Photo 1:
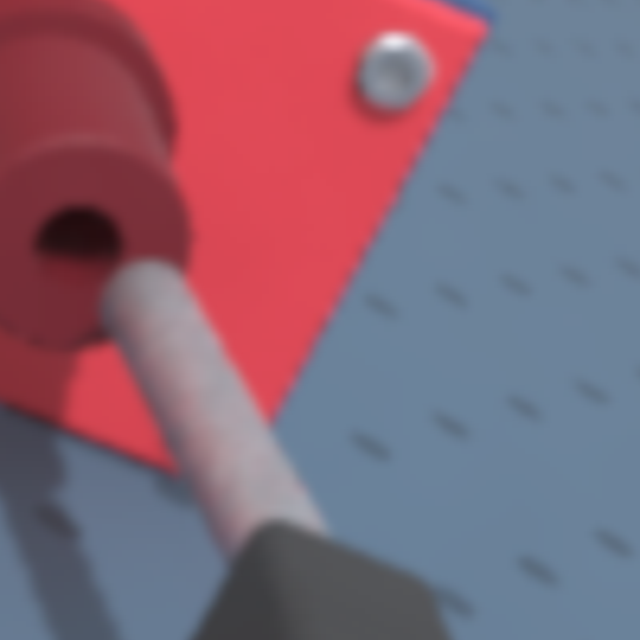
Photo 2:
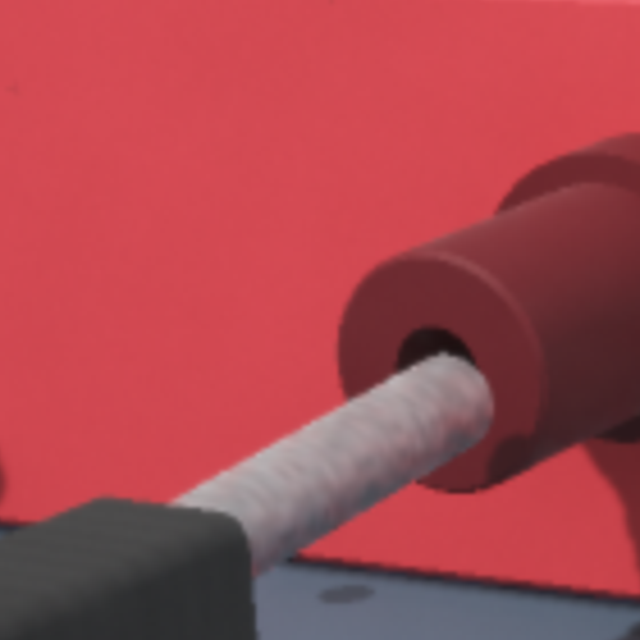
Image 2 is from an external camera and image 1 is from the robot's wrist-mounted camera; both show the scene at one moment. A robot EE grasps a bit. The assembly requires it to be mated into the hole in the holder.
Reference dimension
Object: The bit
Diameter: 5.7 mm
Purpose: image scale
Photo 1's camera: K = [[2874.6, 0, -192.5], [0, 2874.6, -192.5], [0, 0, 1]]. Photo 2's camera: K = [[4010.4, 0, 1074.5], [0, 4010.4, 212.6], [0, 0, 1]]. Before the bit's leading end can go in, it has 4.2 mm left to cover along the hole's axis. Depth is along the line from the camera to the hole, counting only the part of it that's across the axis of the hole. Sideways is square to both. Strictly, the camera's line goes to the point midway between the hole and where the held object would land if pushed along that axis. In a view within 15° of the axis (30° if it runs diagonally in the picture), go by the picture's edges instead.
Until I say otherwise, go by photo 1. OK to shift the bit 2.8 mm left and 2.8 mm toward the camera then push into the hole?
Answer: Not yet. Tilt the bit's rear end 5 deg left and 5 deg toward the camera, pivoting on its leading end. Then make that move, and slide it straight in.
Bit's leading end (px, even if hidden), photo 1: [142, 299]
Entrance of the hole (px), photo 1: [78, 246]
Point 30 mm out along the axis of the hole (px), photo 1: [149, 472]
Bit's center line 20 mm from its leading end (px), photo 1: [231, 465]
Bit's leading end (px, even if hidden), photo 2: [453, 399]
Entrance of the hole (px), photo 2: [437, 374]
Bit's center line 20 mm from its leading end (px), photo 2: [283, 499]
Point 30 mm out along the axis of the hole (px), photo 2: [118, 517]
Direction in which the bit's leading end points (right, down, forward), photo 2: [0.32, -0.23, 0.92]
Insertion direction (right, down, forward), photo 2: [0.43, -0.22, 0.88]
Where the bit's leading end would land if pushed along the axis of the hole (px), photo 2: [493, 381]
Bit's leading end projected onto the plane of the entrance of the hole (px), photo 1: [132, 271]
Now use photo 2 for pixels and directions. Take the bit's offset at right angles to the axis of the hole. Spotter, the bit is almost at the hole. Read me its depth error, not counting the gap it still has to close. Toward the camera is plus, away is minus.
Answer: +3.6 mm
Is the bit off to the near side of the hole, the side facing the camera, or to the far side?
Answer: near
